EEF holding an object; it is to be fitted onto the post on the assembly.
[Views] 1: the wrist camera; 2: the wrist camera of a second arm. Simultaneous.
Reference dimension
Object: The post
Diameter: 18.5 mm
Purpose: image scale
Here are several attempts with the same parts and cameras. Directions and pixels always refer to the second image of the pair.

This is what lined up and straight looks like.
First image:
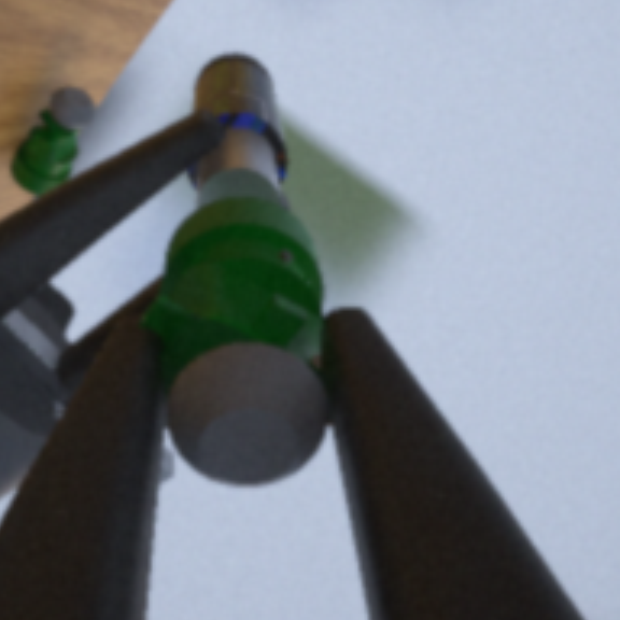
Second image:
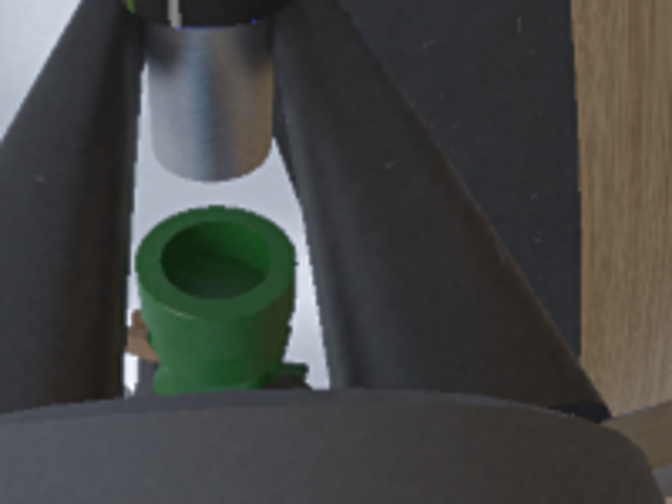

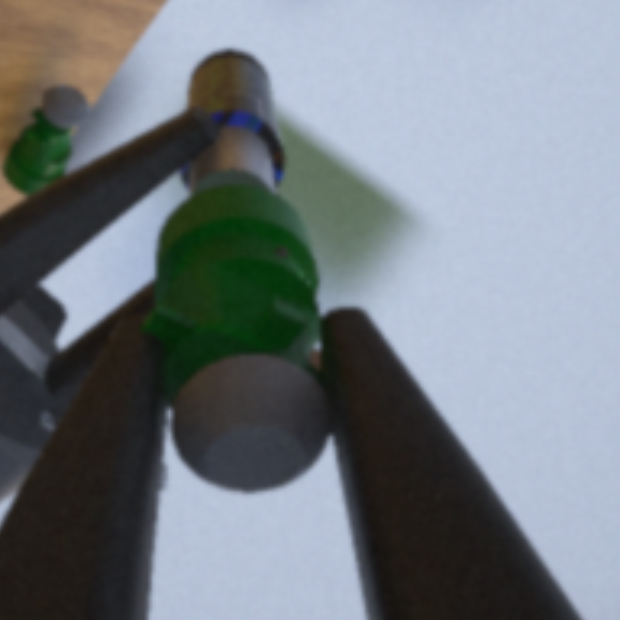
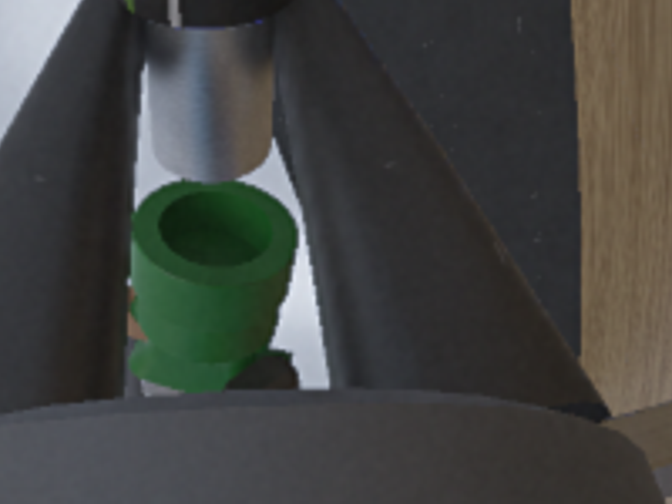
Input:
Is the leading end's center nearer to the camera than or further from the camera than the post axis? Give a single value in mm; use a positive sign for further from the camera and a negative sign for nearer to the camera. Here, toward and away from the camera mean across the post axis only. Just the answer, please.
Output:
0.1

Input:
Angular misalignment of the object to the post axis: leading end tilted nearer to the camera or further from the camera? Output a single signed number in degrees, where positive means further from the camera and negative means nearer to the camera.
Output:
2

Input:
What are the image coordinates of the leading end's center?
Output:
(215, 227)

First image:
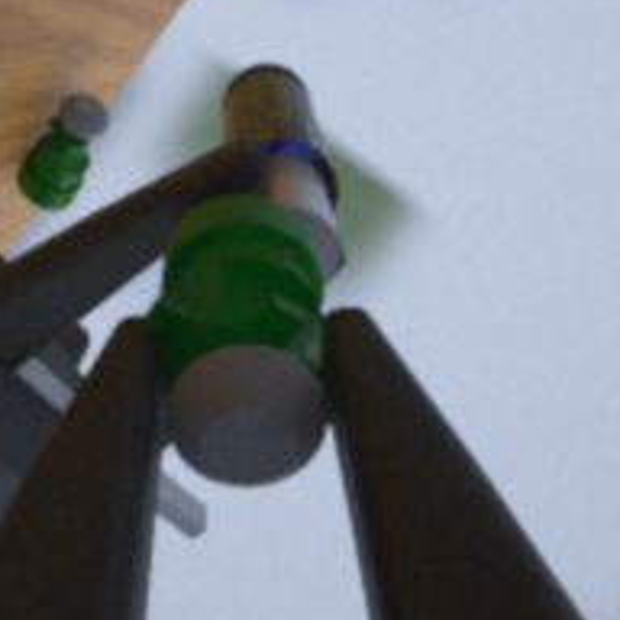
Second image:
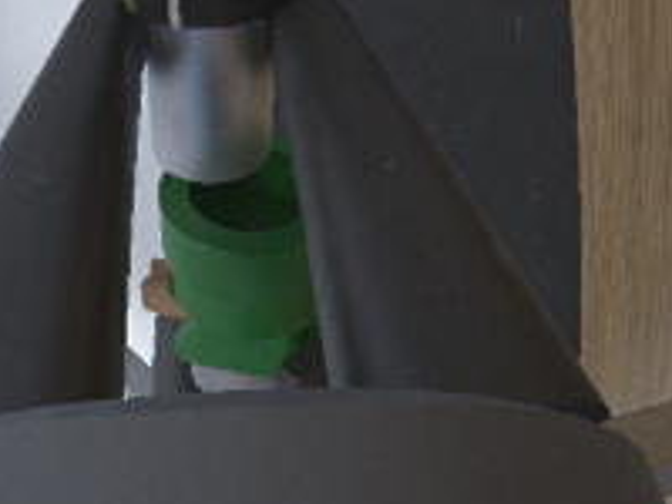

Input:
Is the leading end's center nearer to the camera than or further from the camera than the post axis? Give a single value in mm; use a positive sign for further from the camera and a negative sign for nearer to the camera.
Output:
-7.4

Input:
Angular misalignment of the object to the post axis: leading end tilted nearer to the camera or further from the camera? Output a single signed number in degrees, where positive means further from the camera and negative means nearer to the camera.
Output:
0

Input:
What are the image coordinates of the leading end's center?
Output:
(251, 187)

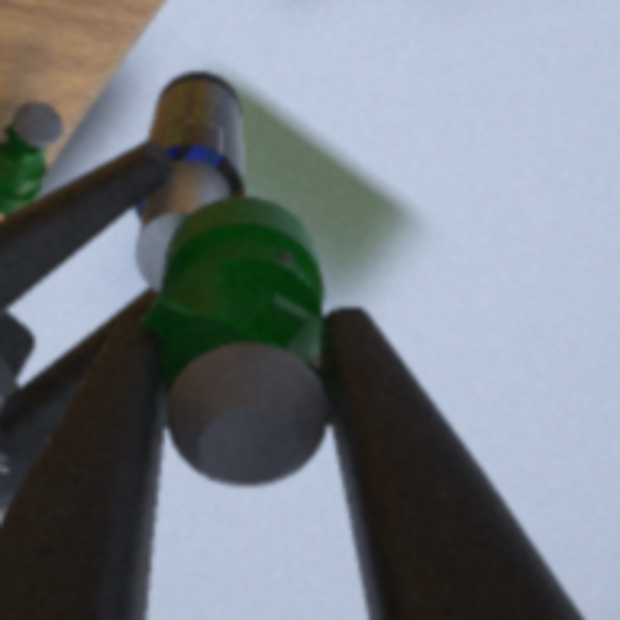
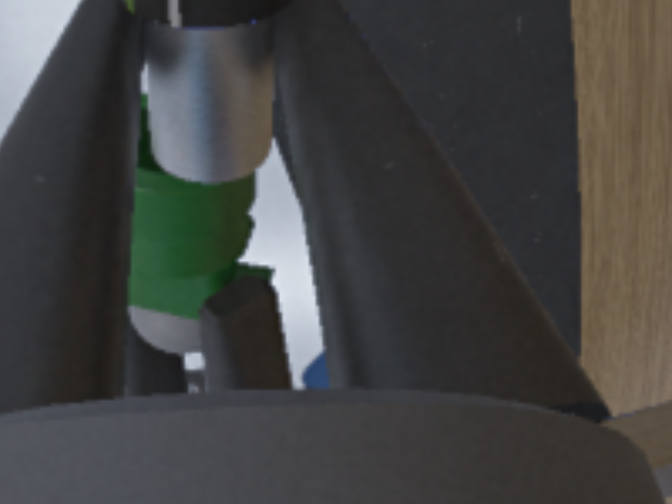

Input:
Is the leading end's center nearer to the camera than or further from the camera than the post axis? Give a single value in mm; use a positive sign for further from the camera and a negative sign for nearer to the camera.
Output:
9.0

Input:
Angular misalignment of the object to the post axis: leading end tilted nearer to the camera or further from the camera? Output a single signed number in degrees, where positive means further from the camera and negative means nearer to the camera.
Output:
0

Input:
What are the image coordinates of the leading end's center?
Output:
(173, 136)

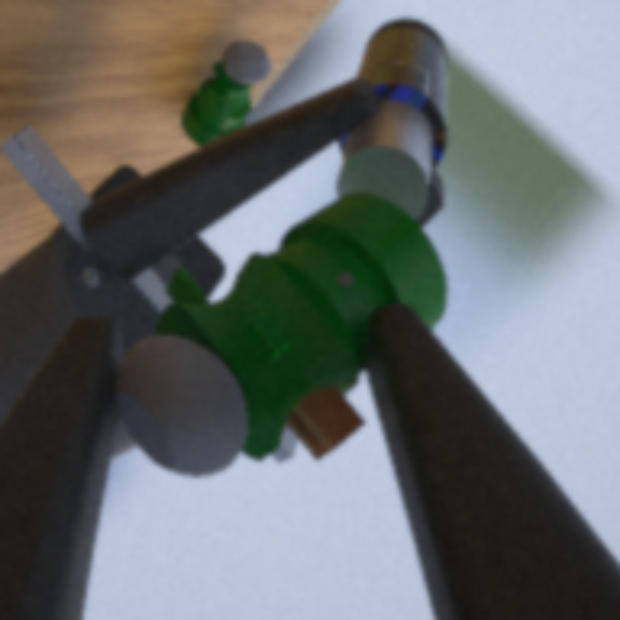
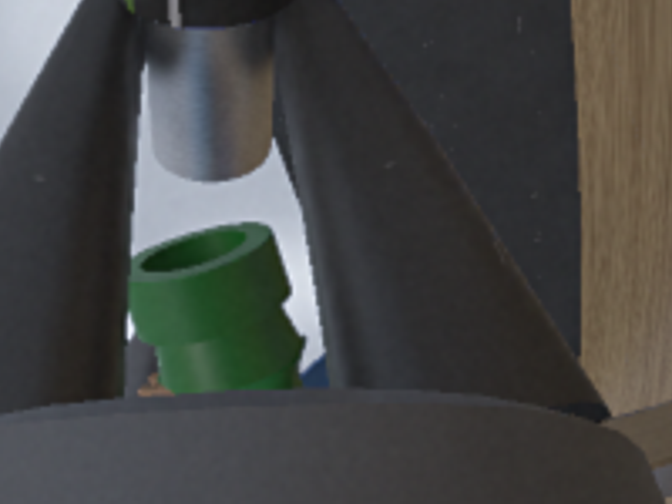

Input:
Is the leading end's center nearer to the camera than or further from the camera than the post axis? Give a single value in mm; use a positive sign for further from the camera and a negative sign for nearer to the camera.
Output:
-0.3

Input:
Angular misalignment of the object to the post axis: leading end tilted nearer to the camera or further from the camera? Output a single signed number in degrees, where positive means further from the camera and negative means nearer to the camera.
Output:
31

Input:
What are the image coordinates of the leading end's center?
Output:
(193, 251)

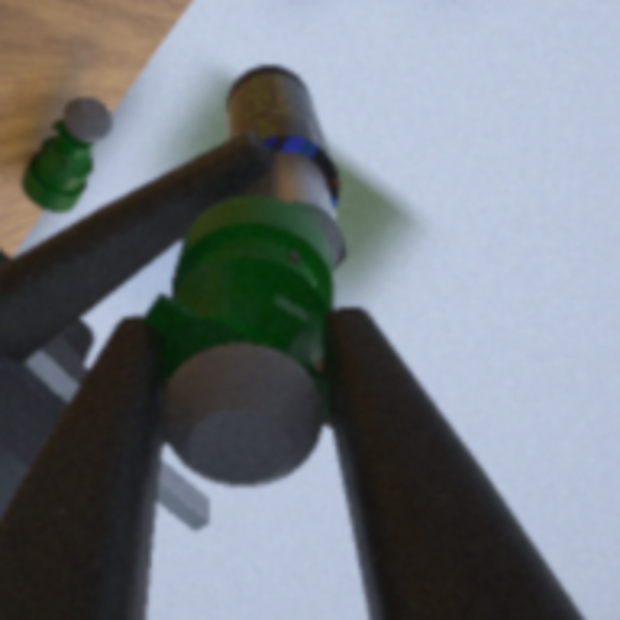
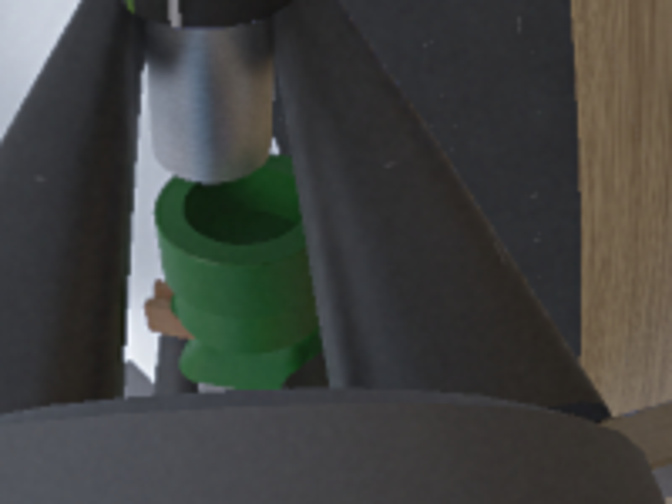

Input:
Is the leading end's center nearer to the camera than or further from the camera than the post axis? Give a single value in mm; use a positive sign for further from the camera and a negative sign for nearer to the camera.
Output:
-6.0

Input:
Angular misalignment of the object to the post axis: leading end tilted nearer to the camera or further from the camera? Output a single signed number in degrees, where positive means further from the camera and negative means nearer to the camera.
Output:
3

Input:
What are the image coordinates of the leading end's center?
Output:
(245, 203)
